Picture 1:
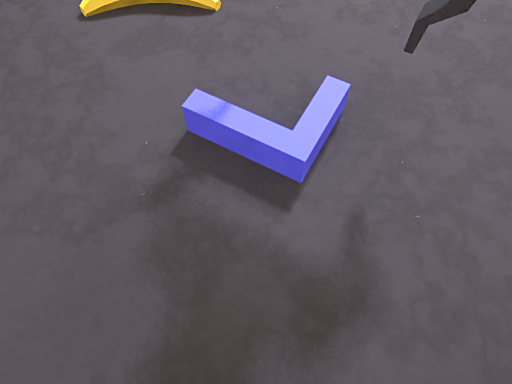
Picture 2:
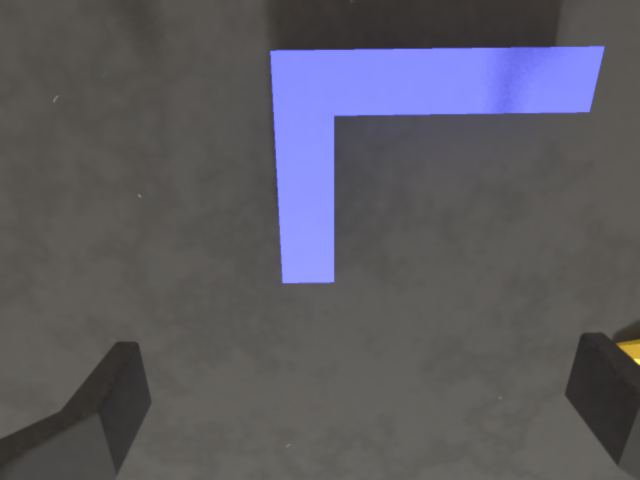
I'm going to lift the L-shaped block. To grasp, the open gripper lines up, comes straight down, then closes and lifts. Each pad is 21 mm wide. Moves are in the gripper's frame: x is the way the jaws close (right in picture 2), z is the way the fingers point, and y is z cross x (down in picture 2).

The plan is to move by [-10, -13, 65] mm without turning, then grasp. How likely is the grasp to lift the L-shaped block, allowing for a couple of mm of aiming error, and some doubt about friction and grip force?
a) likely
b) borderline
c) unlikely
b

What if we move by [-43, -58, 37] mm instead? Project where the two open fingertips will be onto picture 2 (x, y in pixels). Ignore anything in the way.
[6, 125] and [395, 118]
